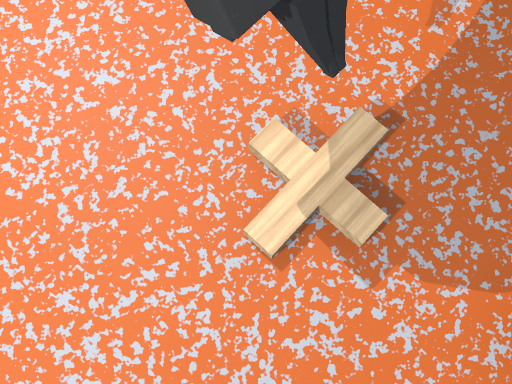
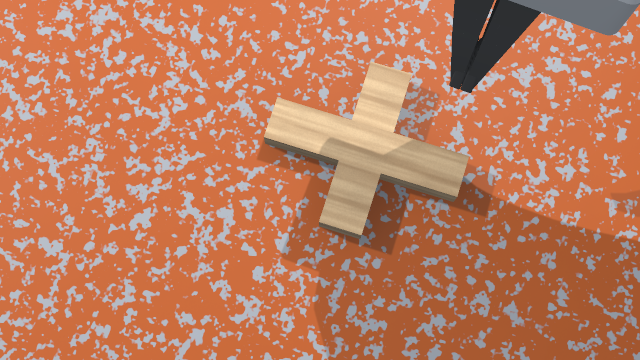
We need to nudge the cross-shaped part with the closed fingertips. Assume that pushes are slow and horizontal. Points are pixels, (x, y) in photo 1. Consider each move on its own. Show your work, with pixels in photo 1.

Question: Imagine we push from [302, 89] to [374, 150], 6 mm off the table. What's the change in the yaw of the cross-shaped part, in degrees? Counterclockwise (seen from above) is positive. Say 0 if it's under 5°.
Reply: Center of mass: [316, 181]
Looking along the push, its line passes 42 mm left of the center of mass.
Pushing on the left turns it clockwise.
Answer: -26

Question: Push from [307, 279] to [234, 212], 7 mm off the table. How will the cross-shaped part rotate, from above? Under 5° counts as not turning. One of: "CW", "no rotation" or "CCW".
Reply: Center of mass: [316, 181]
Looking along the push, its line passes 50 mm left of the center of mass.
Pushing on the left turns it clockwise.
Answer: CW
